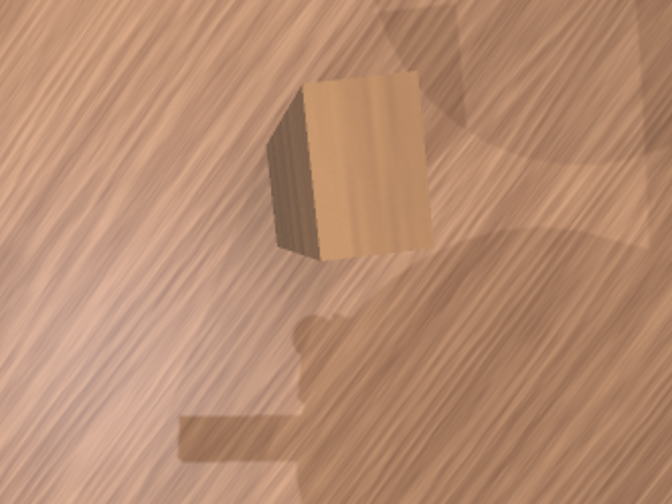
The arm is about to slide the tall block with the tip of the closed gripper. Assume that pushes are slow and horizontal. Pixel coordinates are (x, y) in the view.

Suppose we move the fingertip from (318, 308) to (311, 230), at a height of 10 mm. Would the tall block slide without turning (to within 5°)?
Yes.

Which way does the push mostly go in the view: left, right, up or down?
up
